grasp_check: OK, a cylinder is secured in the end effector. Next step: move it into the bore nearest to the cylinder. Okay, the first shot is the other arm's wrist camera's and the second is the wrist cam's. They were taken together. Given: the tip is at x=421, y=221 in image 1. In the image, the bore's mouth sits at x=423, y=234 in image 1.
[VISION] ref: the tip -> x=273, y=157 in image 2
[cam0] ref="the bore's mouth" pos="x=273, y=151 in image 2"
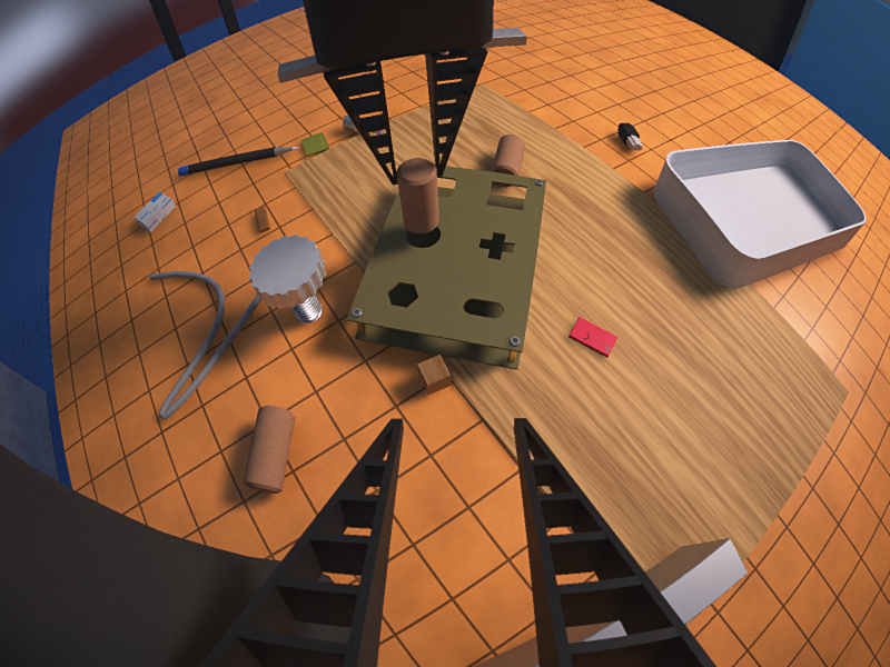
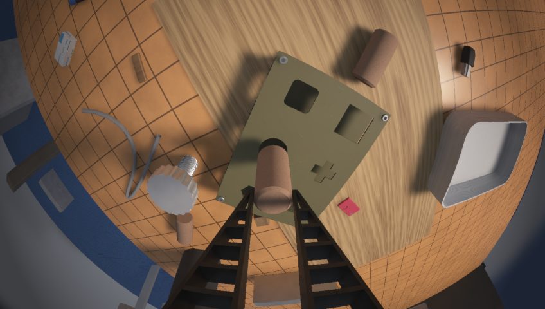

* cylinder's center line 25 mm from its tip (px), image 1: x=419, y=197
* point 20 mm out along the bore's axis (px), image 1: x=421, y=215
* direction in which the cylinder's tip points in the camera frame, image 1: [0.02, 0.43, 0.90]
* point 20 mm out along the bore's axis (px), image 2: x=273, y=163
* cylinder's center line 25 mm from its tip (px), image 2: x=273, y=176
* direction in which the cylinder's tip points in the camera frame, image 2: [0.02, -0.53, 0.85]
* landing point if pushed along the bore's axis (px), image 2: x=272, y=150
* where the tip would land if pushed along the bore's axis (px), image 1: x=422, y=233
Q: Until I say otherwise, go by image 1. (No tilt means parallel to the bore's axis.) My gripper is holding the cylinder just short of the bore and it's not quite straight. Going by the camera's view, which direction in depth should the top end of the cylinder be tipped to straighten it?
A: Away from the camera
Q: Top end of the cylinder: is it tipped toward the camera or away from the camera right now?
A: toward
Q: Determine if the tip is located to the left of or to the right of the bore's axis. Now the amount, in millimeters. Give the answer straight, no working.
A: 0.2 mm left
